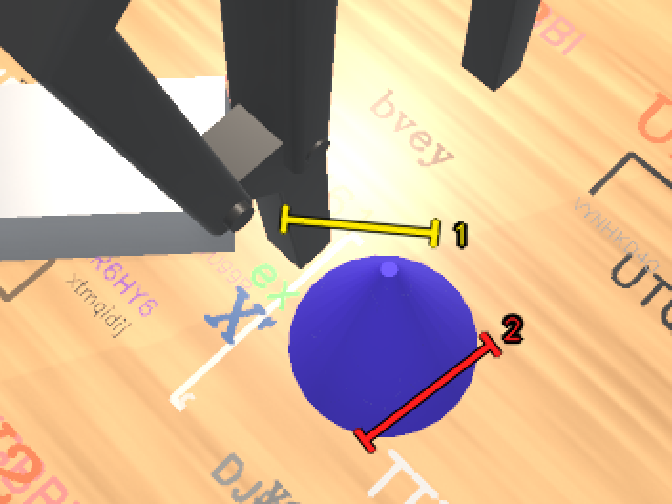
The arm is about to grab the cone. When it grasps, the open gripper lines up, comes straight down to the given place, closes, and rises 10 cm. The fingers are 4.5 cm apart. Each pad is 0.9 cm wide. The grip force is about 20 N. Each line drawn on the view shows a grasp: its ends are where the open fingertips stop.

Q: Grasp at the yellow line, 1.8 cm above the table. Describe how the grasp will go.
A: The fingers miss it, and close on air.
